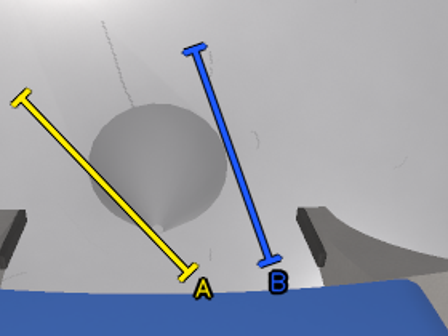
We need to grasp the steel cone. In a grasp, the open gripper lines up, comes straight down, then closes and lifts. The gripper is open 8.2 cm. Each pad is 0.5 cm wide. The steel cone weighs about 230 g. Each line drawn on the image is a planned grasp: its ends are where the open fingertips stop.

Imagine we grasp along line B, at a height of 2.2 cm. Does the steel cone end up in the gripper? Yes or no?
No
